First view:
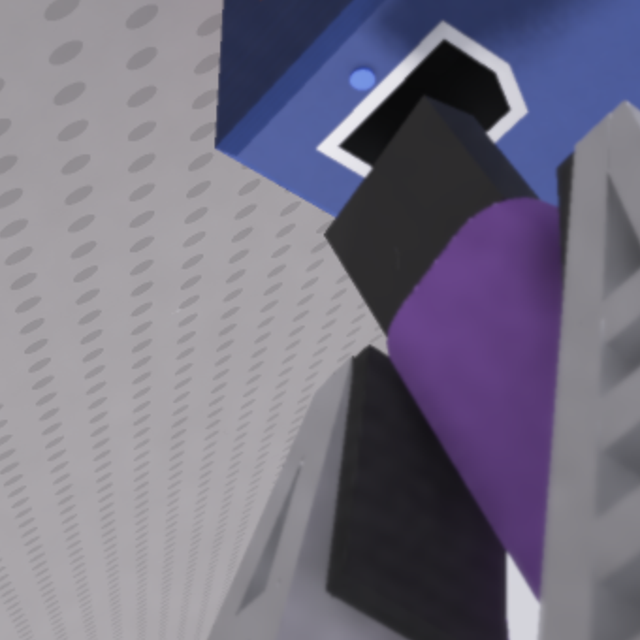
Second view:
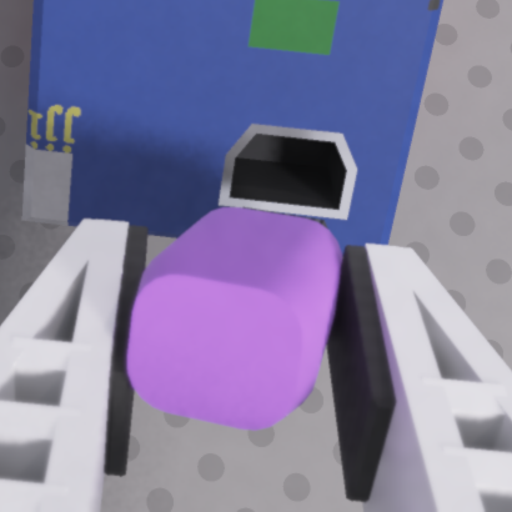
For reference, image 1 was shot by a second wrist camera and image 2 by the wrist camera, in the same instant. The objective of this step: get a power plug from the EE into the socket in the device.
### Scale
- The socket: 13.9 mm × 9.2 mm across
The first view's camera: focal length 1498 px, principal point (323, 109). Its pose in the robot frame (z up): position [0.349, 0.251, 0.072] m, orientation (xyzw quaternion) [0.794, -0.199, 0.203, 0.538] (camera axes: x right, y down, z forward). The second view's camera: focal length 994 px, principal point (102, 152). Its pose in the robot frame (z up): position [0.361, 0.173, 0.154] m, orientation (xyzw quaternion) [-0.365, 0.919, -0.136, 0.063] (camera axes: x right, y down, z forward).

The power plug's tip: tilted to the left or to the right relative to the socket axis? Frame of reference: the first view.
left
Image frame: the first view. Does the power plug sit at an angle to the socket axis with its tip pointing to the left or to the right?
left
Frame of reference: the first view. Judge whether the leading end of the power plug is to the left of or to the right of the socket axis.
left
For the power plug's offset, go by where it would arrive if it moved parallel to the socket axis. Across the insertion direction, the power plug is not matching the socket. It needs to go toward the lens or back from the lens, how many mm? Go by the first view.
Back from the lens, 4.2 mm.
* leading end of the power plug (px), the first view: (412, 179)
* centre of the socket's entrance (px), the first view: (431, 120)
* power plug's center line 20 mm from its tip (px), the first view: (542, 360)
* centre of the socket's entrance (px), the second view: (289, 171)
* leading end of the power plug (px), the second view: (278, 248)
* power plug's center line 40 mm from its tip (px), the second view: (212, 351)
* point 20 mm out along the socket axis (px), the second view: (304, 250)
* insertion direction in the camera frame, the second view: [0.09, -0.40, 0.91]
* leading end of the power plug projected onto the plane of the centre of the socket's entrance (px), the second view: (271, 201)
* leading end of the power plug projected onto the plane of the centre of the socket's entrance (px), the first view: (402, 82)
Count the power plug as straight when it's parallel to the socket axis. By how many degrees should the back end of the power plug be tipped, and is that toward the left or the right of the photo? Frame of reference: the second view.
8°, toward the right.
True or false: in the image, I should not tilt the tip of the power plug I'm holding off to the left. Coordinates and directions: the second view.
False
